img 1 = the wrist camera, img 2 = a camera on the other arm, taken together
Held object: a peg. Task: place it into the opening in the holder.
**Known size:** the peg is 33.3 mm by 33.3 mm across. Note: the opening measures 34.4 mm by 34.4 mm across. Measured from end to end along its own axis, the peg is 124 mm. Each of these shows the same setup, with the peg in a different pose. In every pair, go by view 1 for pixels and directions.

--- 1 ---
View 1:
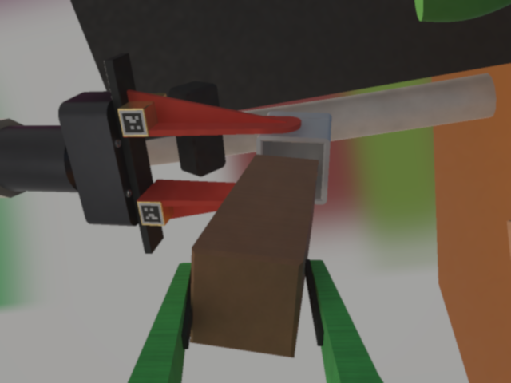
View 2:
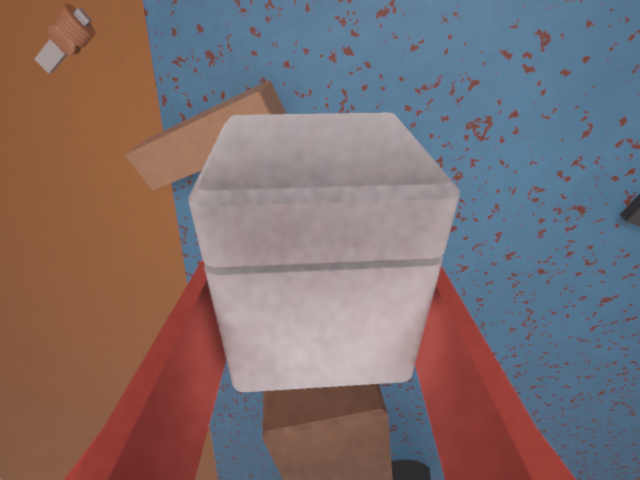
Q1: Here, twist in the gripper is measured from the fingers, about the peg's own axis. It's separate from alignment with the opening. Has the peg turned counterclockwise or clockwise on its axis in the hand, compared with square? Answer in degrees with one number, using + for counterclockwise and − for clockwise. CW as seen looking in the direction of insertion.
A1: -4
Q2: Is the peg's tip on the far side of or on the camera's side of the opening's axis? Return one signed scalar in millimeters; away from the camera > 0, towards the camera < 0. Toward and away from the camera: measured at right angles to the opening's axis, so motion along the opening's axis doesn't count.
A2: 0.7
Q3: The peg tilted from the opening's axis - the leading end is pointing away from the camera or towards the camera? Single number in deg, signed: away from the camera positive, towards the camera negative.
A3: 9
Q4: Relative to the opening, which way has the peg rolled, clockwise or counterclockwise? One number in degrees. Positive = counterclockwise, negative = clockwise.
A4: -2
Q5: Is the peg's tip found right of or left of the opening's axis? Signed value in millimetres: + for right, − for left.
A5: -2.0
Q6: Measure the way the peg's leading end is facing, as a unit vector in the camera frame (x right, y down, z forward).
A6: [0.17, -0.31, 0.94]

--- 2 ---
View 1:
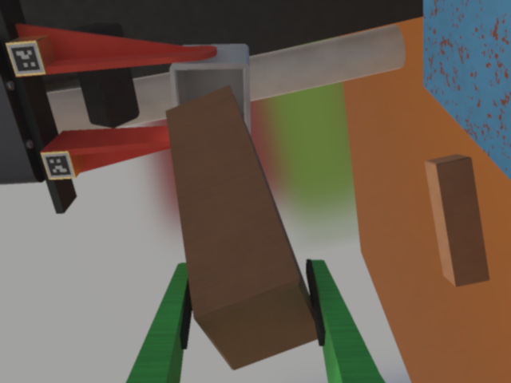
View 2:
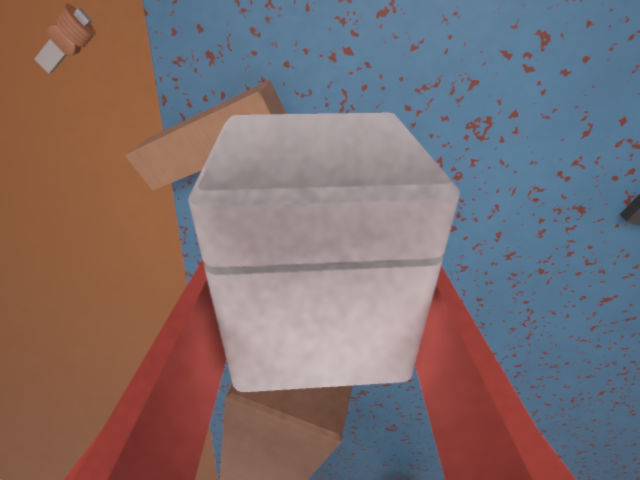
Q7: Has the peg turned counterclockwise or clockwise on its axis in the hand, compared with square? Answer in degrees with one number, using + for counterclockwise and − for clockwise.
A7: 18
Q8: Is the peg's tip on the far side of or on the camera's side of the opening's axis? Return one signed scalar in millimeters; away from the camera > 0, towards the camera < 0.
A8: 4.7
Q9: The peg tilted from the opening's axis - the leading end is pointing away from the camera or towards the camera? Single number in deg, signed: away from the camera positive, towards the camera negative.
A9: -9
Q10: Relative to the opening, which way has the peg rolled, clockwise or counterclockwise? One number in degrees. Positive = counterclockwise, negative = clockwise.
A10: 19
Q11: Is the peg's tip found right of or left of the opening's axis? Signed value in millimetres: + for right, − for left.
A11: 1.1
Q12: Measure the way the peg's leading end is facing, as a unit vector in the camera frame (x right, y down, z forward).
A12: [-0.20, -0.63, 0.75]

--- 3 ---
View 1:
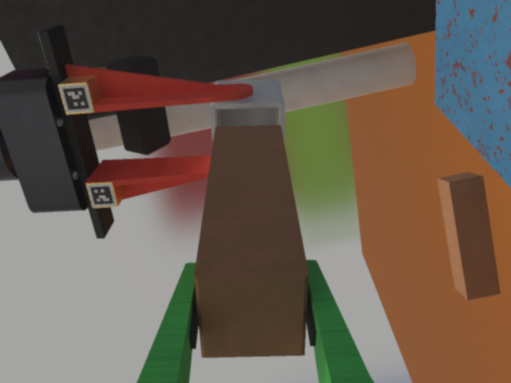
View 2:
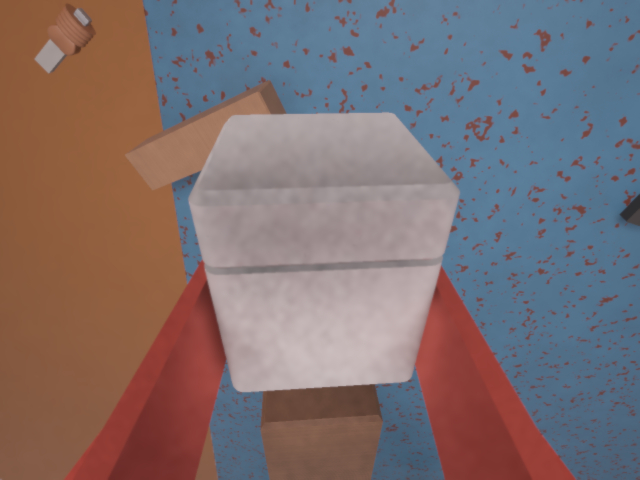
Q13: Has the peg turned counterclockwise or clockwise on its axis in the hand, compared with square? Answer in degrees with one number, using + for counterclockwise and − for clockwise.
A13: 0
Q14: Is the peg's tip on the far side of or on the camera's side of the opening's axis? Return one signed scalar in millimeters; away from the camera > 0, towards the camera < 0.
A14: 0.0
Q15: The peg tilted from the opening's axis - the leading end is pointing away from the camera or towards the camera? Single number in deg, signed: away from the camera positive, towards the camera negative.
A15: 0
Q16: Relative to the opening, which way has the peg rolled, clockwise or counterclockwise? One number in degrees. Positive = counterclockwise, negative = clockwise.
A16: 0
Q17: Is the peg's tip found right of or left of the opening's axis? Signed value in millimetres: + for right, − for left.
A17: 0.0
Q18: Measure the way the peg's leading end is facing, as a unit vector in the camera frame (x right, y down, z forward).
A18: [-0.01, -0.48, 0.88]

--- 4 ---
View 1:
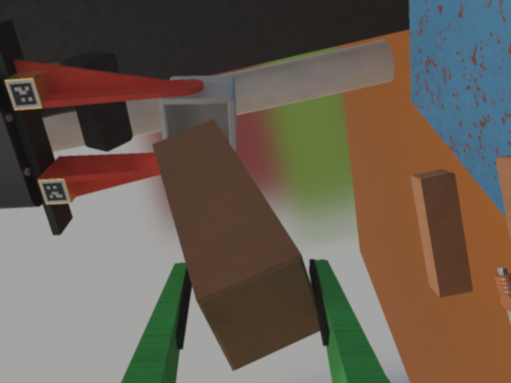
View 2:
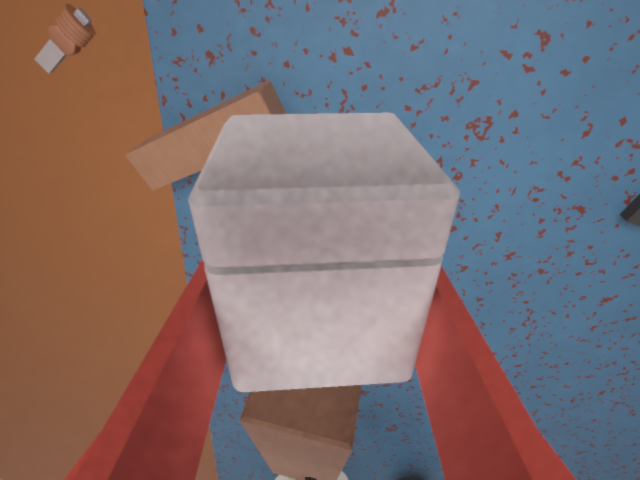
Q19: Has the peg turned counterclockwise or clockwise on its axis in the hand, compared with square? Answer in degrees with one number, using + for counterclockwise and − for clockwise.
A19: 17
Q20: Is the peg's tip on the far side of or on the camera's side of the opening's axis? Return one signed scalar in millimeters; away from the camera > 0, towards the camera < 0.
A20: 2.9
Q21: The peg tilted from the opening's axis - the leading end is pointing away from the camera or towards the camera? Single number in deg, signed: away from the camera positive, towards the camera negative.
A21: 4
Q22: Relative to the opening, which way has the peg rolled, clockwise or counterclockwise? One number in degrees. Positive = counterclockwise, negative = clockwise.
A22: 17
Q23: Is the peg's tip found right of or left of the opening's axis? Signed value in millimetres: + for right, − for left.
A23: 0.7
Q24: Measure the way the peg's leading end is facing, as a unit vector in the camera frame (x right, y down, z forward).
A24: [-0.28, -0.46, 0.85]

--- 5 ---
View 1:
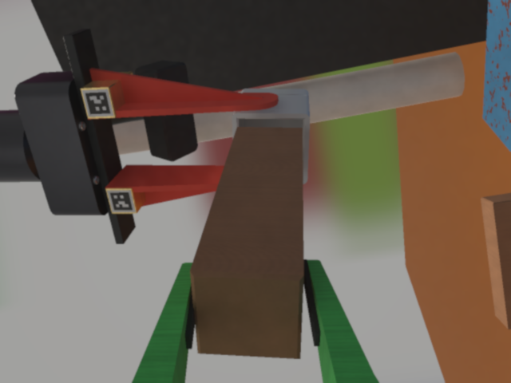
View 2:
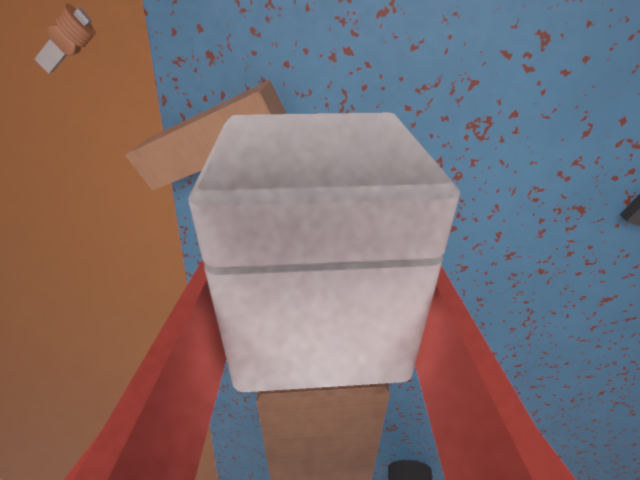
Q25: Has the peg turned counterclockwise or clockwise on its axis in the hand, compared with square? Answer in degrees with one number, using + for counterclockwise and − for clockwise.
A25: 0
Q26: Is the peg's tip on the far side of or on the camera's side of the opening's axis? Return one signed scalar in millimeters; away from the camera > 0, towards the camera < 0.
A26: -0.3
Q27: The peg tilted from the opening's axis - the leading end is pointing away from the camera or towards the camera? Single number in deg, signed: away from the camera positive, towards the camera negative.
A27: 0
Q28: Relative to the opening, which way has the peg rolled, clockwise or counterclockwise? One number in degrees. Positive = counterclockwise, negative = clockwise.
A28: 0
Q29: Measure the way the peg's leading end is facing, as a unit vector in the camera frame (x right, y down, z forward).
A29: [0.09, -0.47, 0.88]

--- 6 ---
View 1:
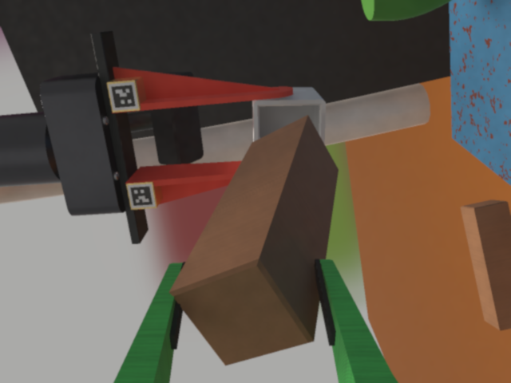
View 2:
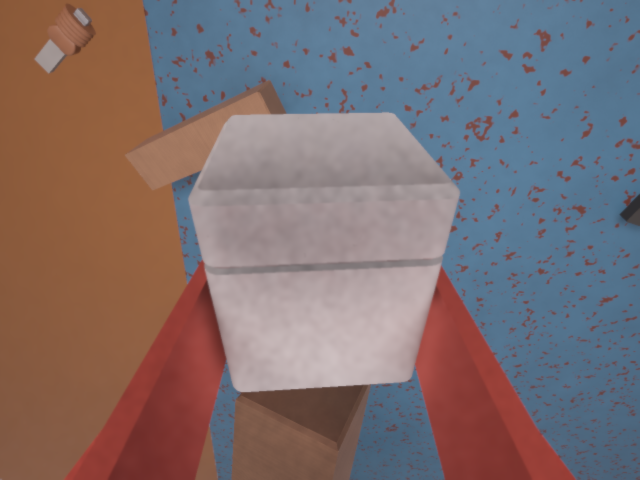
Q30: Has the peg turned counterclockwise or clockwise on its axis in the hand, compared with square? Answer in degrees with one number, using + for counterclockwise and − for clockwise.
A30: 30
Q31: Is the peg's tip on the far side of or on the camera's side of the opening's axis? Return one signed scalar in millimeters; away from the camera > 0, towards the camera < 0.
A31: 2.6
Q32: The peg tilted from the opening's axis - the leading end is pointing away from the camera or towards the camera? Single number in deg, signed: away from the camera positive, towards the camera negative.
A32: -3
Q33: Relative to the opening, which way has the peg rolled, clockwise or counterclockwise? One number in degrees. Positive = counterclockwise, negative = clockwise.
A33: 29
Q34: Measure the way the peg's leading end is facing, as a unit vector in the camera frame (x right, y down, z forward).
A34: [0.21, -0.47, 0.85]
